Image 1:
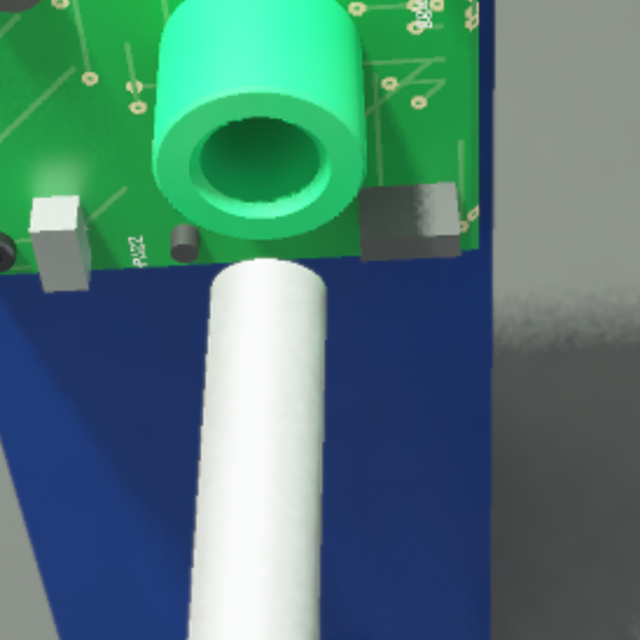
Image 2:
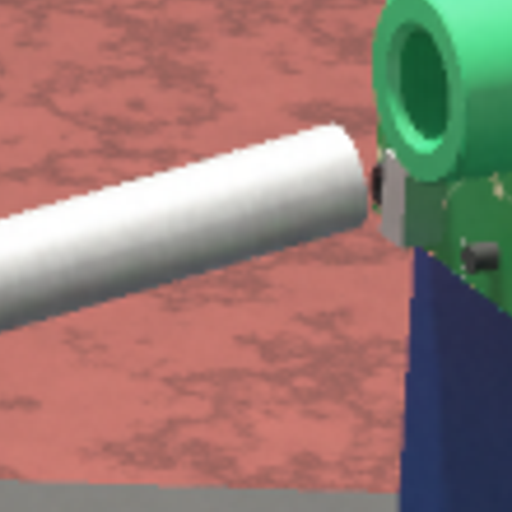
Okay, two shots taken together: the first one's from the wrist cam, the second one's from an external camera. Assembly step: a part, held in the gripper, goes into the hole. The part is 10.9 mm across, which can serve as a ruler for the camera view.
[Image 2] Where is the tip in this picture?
[344, 176]

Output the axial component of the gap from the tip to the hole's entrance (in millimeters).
8.0

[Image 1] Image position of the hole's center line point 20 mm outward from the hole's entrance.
[258, 328]

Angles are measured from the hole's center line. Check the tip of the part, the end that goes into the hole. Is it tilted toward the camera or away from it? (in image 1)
Toward the camera

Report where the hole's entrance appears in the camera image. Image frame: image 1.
[259, 168]

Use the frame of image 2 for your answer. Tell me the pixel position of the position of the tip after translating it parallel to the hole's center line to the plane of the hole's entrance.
[413, 165]

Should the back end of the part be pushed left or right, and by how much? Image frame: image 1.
Right, 2°

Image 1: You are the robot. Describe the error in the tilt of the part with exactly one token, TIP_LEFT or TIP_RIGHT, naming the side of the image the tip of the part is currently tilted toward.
TIP_RIGHT

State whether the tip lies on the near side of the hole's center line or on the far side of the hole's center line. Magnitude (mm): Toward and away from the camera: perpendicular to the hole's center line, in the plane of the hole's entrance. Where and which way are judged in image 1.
8.5 mm to the far side

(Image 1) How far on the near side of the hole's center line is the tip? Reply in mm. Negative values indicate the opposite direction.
-8.5

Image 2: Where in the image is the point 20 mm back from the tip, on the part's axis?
[165, 228]

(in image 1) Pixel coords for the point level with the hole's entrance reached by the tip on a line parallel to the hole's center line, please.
[269, 230]

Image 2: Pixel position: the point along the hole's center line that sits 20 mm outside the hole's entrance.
[242, 112]

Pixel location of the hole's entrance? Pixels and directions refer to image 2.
[417, 86]

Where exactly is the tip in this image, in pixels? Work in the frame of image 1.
[269, 291]
